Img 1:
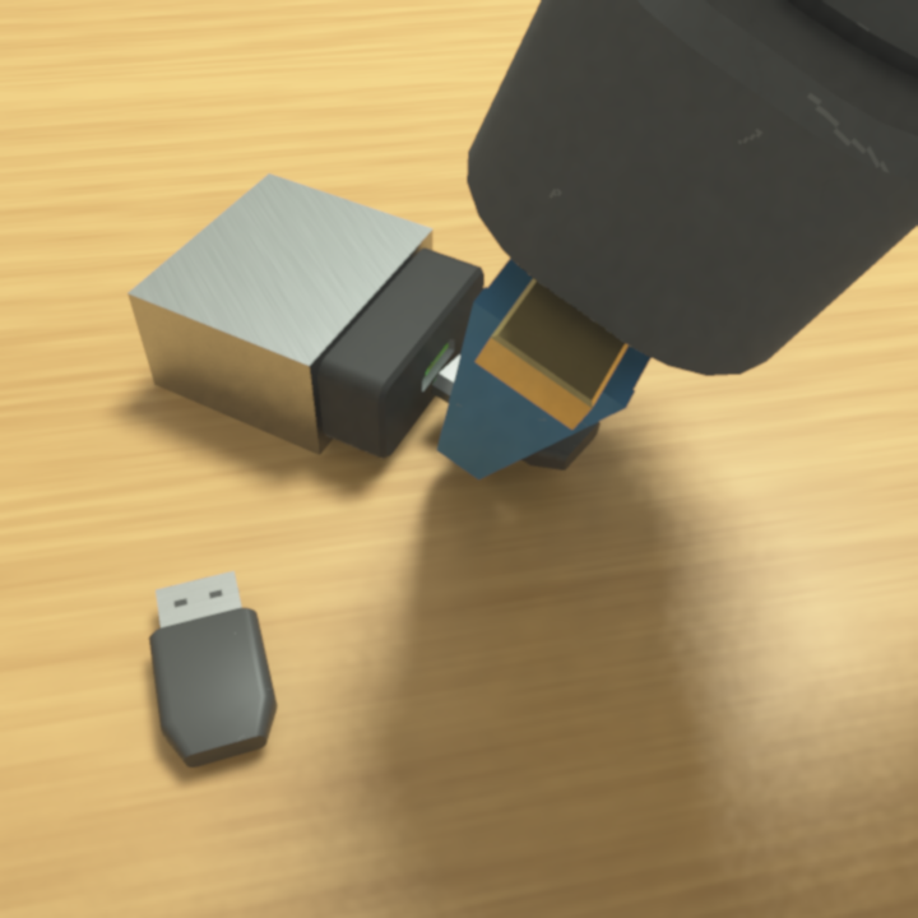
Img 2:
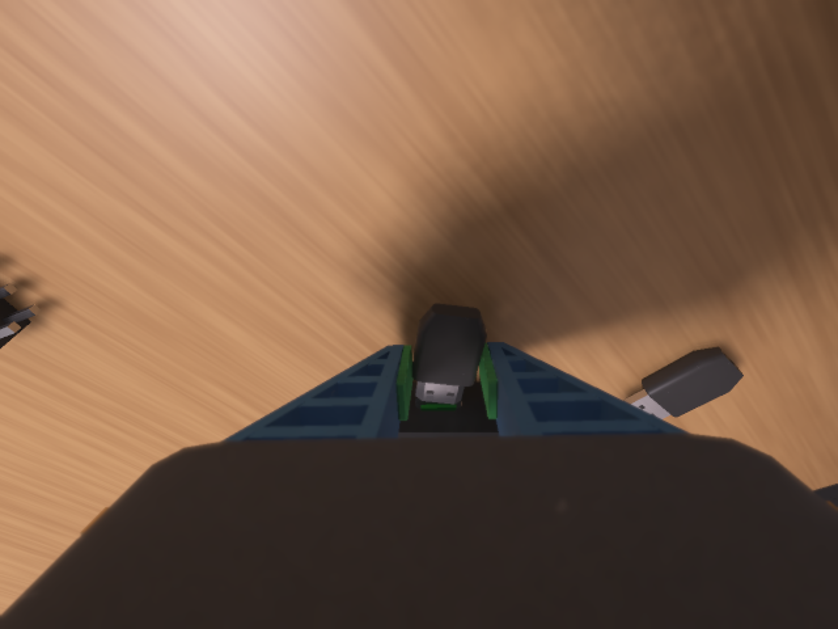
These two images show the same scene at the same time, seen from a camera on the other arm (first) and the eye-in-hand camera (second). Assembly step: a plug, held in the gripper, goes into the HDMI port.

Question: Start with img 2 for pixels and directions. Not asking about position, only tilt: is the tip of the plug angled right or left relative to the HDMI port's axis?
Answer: Left

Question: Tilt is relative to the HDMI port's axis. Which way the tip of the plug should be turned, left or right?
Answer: It should be turned to the right.
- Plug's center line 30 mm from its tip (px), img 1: (570, 439)
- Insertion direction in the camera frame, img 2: [0.06, 0.78, 0.62]

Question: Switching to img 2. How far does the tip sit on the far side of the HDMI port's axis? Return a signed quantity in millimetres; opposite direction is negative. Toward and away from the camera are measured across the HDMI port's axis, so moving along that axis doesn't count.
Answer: 0
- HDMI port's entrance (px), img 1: (439, 362)
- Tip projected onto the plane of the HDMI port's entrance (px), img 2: (438, 404)
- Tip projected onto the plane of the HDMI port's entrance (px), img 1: (439, 362)
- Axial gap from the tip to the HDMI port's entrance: 3 mm
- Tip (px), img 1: (452, 367)

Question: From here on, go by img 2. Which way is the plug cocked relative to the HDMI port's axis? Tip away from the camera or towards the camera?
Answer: Towards

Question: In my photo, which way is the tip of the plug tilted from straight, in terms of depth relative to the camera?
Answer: Toward the camera
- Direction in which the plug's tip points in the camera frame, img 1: [-0.79, -0.51, 0.33]
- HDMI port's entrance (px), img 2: (438, 404)
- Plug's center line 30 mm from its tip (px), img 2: (454, 319)
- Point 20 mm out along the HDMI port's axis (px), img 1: (524, 394)
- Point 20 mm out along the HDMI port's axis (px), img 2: (436, 358)
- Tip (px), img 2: (438, 397)

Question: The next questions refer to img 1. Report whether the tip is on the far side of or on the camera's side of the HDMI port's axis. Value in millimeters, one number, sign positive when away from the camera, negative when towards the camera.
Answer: 0
